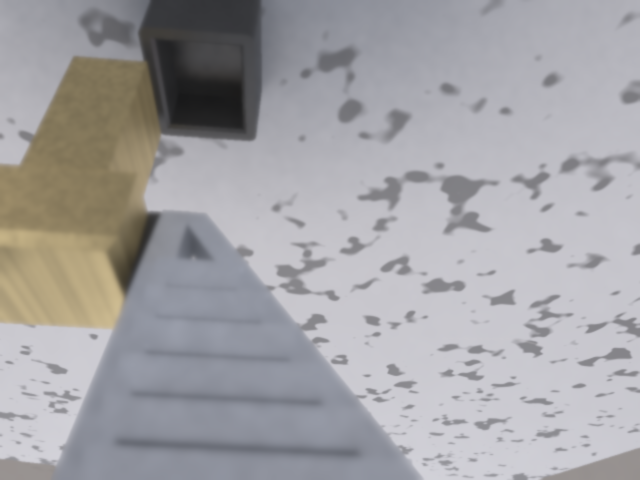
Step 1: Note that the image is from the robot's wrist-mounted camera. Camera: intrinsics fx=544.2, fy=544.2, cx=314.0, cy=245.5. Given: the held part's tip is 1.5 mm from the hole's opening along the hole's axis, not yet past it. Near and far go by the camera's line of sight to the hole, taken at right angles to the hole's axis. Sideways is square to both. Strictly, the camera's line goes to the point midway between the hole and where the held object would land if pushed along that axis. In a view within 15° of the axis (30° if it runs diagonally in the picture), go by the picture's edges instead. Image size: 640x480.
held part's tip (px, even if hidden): (121, 96)
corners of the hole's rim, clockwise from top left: (154, 41), (240, 47), (243, 131), (169, 126)
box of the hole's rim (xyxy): [154, 41, 243, 131]
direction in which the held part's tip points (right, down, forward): [0.02, -0.80, 0.60]
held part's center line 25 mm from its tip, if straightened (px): (60, 260)
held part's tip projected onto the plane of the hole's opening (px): (123, 88)

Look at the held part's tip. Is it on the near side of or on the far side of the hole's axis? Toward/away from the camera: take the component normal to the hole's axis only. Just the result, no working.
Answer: far side

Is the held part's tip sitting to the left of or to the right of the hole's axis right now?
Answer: left

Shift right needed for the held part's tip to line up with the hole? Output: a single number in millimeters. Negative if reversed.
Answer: 9.0

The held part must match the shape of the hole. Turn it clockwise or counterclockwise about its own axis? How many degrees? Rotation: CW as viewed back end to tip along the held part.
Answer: 0°

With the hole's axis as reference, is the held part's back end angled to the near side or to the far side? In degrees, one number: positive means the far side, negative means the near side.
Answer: 0

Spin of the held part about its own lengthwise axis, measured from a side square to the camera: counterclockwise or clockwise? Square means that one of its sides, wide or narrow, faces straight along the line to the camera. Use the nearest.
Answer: counterclockwise
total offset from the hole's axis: 9.9 mm
